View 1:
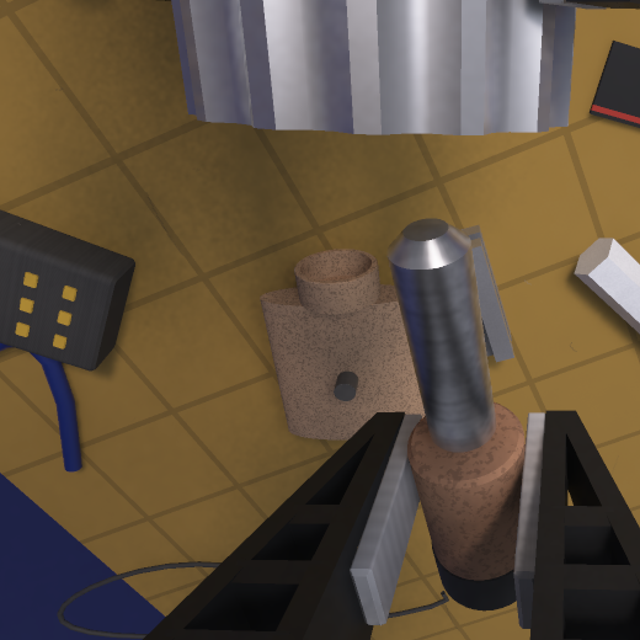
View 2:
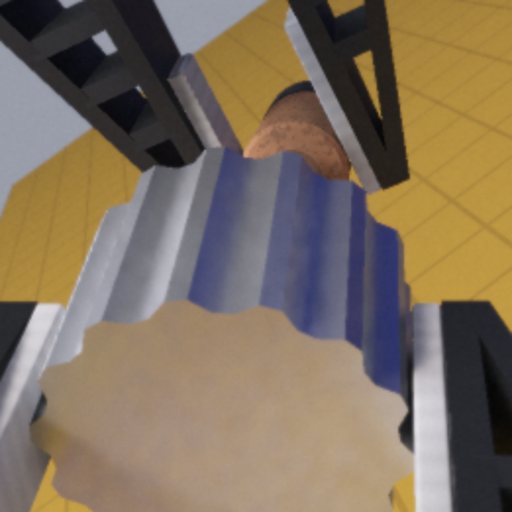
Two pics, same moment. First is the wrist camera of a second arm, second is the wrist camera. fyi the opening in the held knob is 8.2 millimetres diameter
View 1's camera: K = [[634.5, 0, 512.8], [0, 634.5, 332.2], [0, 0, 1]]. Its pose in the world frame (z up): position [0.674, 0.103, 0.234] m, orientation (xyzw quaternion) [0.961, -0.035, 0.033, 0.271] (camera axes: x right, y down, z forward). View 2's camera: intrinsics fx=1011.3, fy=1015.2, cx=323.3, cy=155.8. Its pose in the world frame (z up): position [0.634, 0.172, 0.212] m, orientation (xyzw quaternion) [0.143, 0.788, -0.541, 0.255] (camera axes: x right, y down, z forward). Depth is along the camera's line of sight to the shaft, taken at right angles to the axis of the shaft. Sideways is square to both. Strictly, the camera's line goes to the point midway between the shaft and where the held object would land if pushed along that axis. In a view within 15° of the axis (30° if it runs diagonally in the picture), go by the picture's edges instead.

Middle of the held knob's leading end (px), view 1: (388, 116)
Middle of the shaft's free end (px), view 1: (425, 229)
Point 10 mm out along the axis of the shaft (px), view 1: (405, 121)
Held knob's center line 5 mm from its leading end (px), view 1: (385, 47)
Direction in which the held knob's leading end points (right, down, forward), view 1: [-0.04, 0.92, 0.38]
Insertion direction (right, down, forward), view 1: [0.08, 0.78, 0.62]
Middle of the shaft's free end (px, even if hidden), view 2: (263, 253)
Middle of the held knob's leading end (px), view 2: (251, 281)
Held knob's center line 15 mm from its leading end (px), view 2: (229, 405)
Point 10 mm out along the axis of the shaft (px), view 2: (248, 292)
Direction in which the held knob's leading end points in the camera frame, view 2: [0.05, -0.53, 0.84]
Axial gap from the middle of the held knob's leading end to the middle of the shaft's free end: 10.9 mm
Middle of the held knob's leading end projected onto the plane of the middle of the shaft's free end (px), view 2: (267, 240)
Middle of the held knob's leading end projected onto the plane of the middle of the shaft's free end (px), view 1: (412, 236)

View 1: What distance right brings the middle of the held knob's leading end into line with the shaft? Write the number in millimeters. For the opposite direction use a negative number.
+1.3

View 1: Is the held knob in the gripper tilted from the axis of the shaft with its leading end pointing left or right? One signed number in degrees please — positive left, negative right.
+9.9

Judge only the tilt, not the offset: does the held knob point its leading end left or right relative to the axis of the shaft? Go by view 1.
Left

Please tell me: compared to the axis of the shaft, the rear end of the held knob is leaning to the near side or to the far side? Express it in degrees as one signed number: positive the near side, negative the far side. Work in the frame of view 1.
-14.3

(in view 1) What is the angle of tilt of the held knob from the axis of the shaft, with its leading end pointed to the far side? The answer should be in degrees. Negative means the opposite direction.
-14.3

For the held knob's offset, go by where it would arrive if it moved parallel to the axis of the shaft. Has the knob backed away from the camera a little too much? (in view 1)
No

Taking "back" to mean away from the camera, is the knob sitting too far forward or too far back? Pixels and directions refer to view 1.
too far forward
